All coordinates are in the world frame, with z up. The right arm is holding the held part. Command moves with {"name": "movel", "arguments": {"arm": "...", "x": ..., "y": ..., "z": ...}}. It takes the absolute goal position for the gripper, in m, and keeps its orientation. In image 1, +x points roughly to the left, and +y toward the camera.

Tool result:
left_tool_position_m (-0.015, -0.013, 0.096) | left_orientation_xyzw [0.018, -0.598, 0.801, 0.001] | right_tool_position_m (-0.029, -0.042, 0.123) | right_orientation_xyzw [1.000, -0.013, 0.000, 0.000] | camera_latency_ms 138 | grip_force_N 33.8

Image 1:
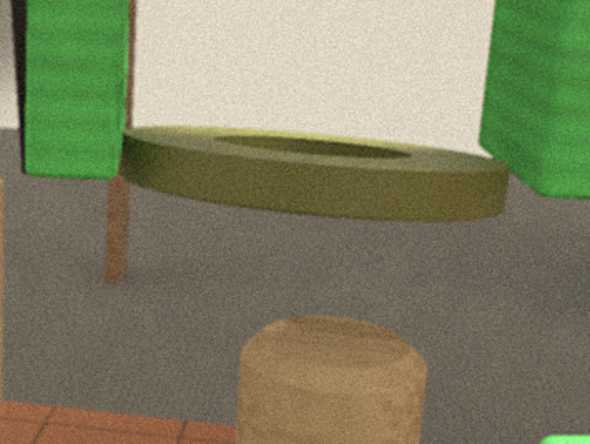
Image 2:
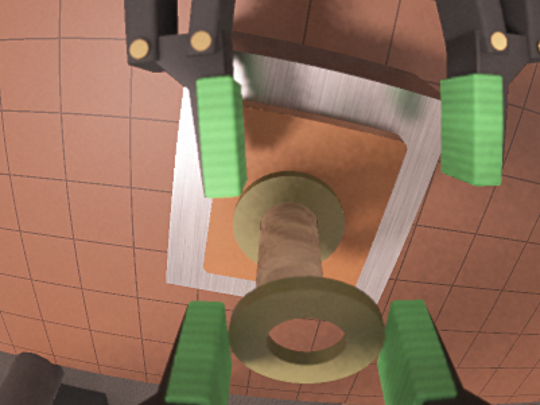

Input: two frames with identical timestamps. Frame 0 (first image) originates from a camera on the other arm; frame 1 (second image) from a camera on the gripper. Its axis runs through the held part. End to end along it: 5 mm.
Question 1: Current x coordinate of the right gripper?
-0.029

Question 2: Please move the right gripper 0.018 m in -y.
{"name": "movel", "arguments": {"arm": "right", "x": -0.029, "y": -0.060, "z": 0.123}}
